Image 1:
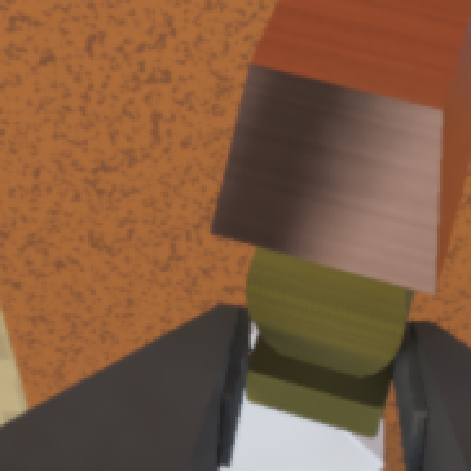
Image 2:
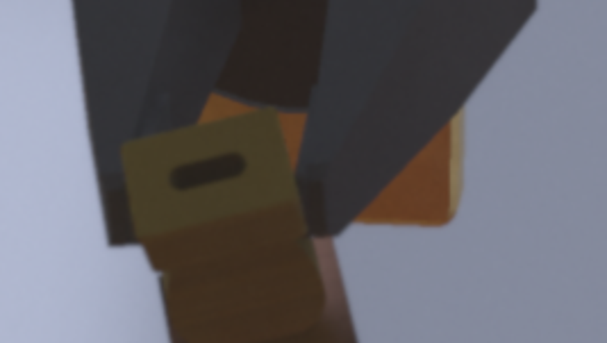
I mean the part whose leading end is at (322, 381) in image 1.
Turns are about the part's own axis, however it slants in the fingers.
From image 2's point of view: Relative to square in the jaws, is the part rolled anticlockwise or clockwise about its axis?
Anticlockwise
